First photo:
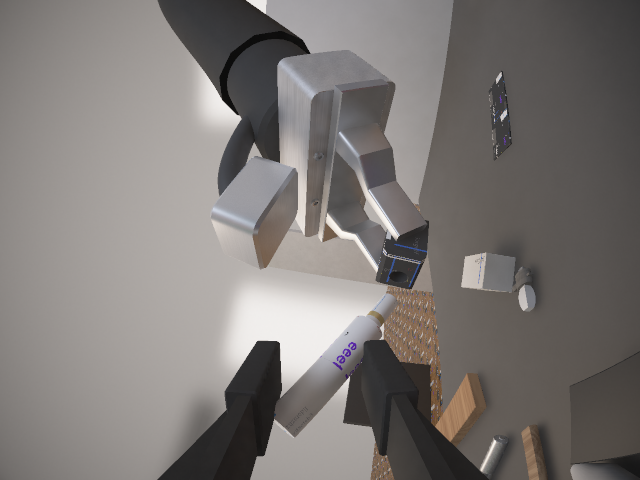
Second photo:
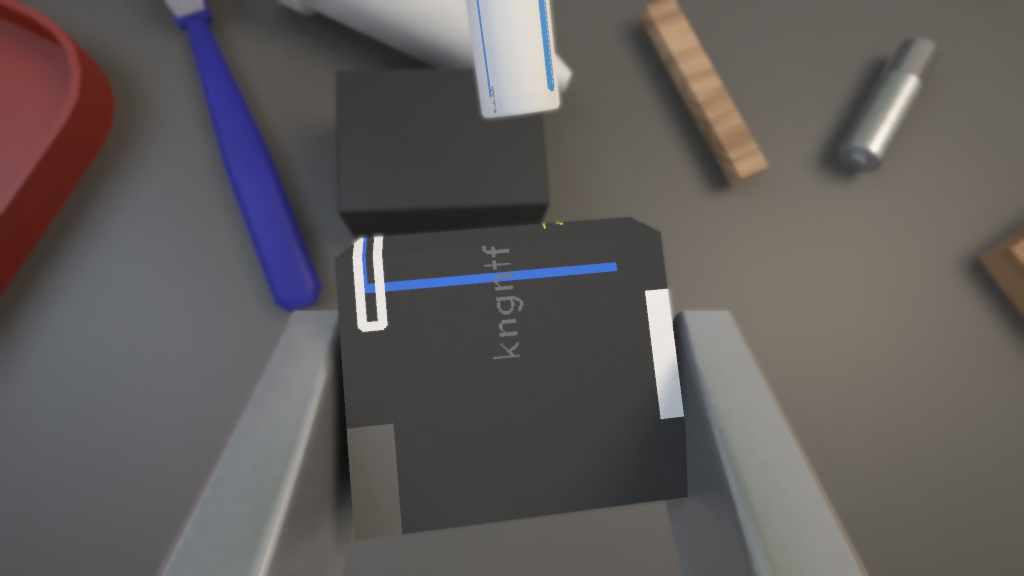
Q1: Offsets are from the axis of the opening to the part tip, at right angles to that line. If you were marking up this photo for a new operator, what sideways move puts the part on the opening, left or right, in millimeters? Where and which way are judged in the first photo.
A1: Right, 2 mm
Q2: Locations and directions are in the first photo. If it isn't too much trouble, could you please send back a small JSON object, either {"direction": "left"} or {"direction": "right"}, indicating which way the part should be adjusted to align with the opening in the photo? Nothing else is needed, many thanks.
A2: {"direction": "right"}
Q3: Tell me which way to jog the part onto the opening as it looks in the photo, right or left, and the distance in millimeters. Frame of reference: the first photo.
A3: Right, 2 millimeters
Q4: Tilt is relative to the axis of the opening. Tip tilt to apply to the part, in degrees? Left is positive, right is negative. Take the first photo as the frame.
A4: +23°
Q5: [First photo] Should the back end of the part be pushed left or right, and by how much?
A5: Right, 23°
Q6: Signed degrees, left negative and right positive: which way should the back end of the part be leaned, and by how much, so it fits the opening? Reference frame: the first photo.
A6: +23°
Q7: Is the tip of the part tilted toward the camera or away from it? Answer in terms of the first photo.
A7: away
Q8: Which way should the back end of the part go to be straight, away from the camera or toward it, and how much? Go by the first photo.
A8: Away from the camera, 8 degrees.
